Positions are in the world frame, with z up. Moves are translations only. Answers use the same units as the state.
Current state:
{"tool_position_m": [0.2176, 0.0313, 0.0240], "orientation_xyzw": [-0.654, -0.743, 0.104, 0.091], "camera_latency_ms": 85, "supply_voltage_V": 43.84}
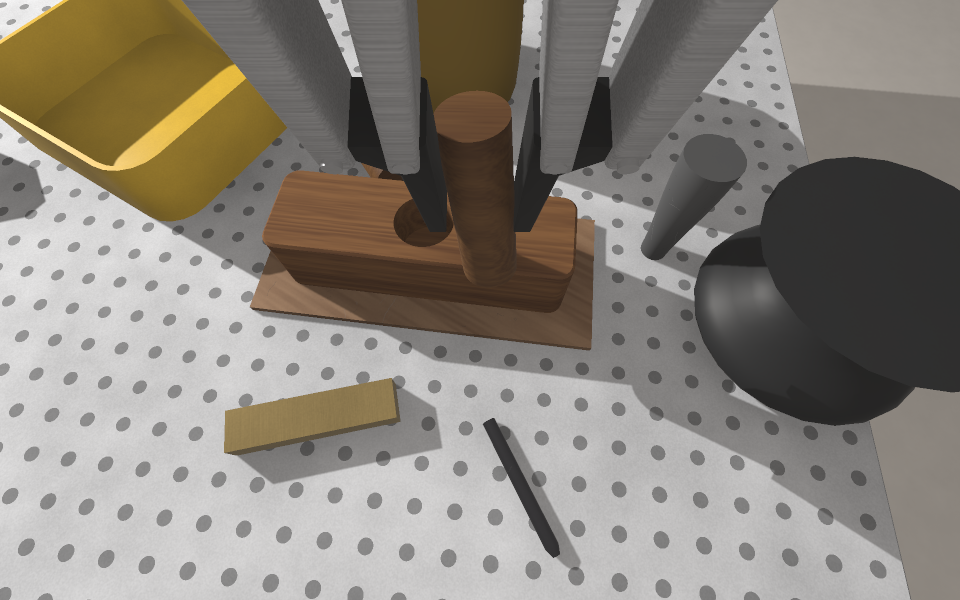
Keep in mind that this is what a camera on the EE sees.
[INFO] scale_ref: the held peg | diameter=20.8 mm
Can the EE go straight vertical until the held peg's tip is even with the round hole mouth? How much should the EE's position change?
[0.0000, 0.0000, -0.0016]
